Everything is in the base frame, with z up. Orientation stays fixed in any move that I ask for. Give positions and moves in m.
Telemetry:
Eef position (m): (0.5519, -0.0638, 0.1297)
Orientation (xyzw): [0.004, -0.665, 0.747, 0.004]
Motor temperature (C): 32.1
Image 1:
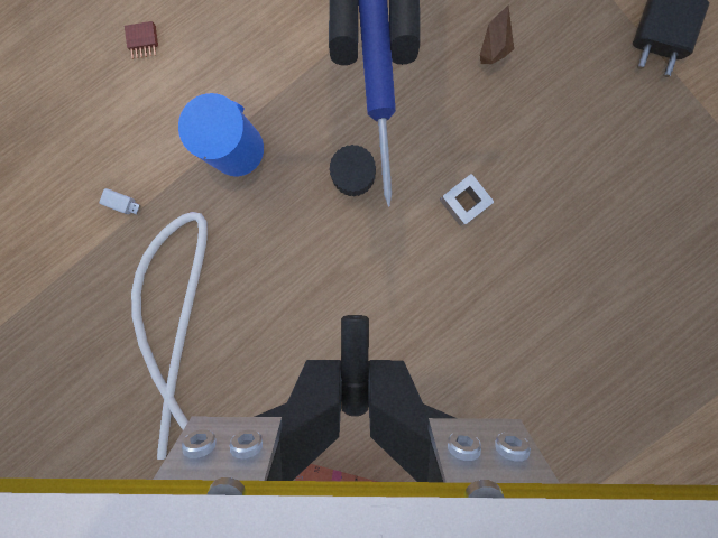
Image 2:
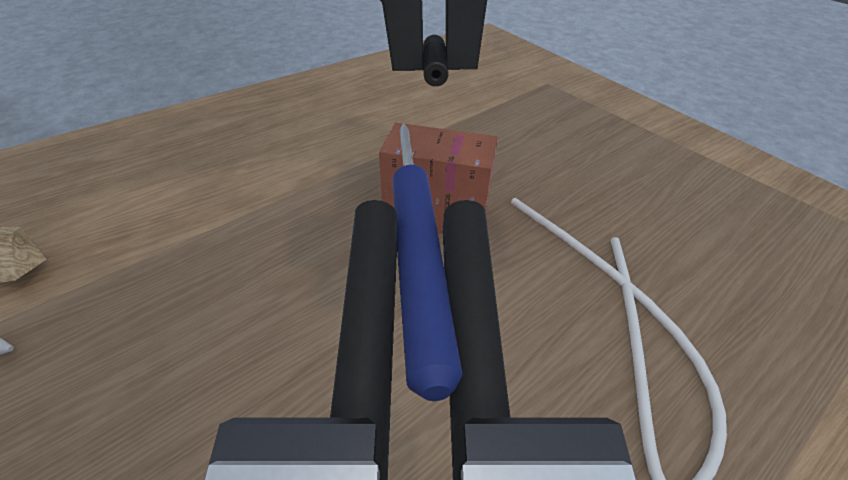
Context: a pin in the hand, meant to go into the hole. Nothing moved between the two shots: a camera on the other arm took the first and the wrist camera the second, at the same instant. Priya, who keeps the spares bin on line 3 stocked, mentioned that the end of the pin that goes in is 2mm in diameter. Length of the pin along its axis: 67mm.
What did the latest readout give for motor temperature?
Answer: 32.1 C
